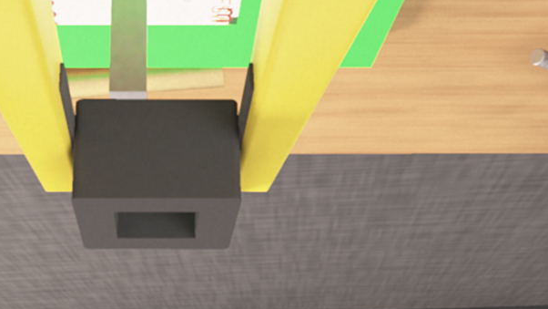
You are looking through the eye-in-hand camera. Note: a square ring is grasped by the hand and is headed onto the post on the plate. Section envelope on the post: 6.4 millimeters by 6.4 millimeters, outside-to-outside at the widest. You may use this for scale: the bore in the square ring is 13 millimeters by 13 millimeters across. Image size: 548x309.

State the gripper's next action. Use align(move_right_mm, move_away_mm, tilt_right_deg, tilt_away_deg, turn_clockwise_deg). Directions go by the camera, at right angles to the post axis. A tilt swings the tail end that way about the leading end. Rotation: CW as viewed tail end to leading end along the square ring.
align(-4.8, 3.5, 0, 0, 0)
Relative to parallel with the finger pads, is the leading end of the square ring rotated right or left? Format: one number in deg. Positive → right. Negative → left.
0
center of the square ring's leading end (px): (156,132)
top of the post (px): (128,100)
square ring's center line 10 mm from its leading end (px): (156,189)
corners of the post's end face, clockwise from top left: (108,91), (146,91), (146,108), (110,108)
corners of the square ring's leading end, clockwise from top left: (74,97), (238,97), (225,162), (87,162)
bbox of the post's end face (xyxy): [108, 91, 146, 108]
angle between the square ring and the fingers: 91°
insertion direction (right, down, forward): [0.00, -0.93, 0.37]
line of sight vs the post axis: 63°
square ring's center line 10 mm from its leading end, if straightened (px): (156,189)
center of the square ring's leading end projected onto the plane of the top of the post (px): (156,91)
